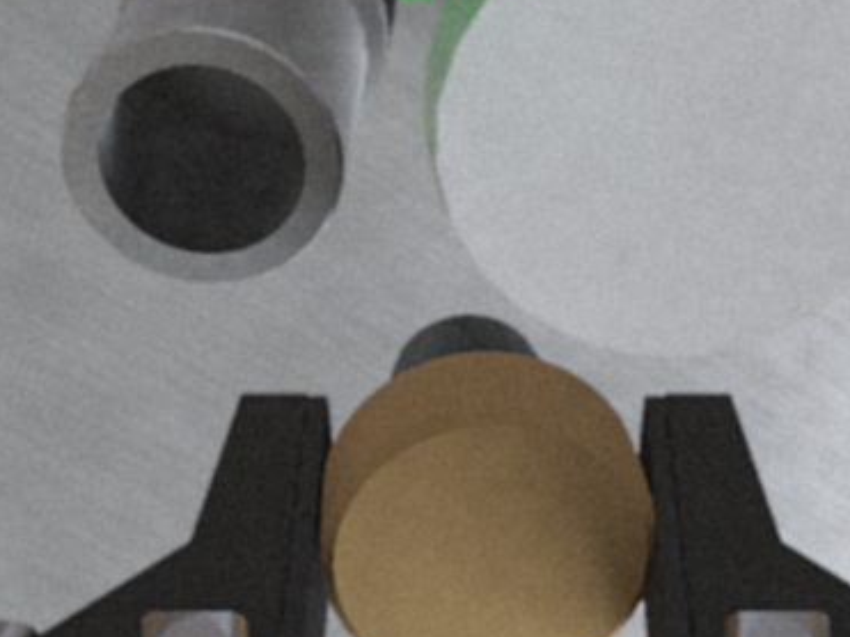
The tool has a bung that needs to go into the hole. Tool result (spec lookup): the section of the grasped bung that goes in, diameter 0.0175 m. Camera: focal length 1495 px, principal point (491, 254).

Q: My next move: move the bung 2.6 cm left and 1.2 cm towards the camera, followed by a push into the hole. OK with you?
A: No. Swing the bung's back end 4 deg left and 5 deg away from the camera, pivoting on its tip. Then make that move, and push it straight in.
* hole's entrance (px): (202, 162)
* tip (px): (466, 381)
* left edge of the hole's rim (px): (97, 142)
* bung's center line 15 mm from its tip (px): (479, 473)
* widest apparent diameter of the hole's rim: 212 px
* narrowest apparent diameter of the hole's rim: 185 px
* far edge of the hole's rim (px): (189, 252)
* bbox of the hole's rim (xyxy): [97, 64, 305, 253]
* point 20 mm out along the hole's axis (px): (157, 270)
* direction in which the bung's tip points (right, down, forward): [-0.08, -0.40, 0.91]
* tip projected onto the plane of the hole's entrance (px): (467, 336)
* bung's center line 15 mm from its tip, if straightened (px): (464, 483)
